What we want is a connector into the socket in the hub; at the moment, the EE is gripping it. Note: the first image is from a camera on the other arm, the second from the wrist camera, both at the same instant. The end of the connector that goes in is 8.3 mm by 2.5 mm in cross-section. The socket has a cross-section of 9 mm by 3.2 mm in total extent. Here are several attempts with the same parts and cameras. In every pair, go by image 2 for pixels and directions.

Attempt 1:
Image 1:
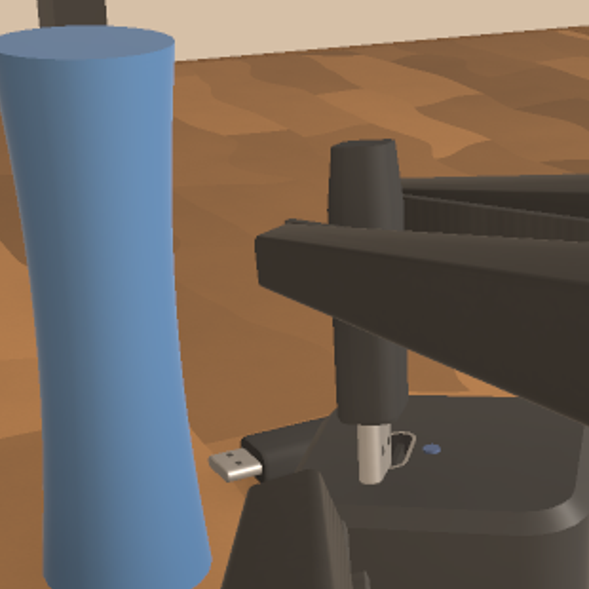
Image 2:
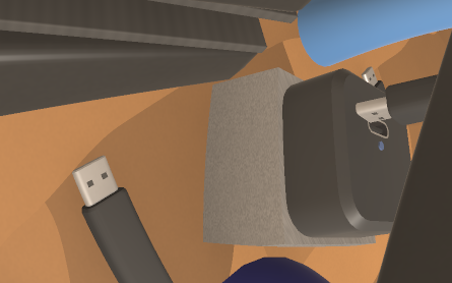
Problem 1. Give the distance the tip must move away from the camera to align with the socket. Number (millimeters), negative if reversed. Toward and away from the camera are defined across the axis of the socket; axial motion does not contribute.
10.1
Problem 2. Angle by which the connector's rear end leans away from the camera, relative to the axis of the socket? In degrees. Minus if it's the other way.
8
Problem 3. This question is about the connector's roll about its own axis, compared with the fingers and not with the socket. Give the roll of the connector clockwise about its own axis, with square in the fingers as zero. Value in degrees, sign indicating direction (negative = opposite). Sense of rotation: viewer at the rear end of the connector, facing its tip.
-27

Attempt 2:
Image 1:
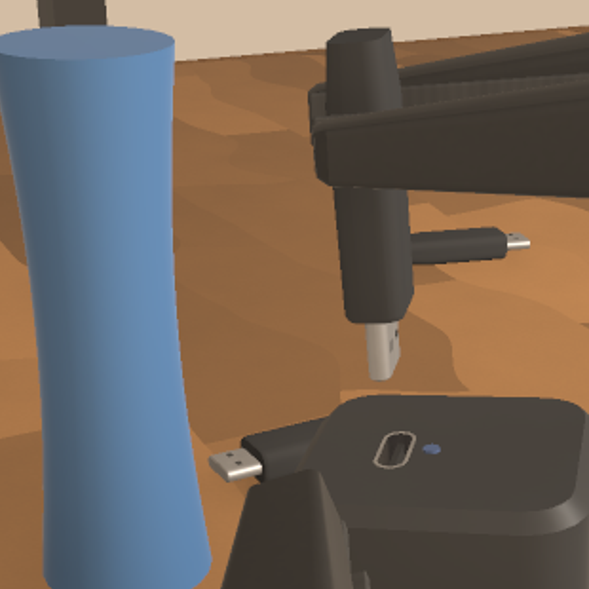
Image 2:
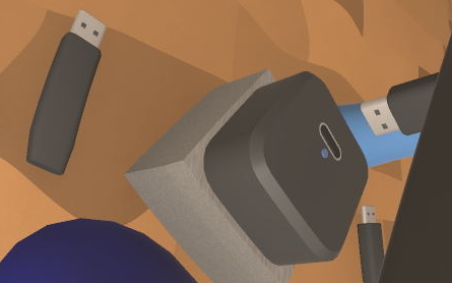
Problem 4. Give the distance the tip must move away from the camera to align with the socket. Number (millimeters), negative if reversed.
1.2
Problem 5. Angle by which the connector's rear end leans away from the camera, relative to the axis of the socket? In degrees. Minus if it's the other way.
1
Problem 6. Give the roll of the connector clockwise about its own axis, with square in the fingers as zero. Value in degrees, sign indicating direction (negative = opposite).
14
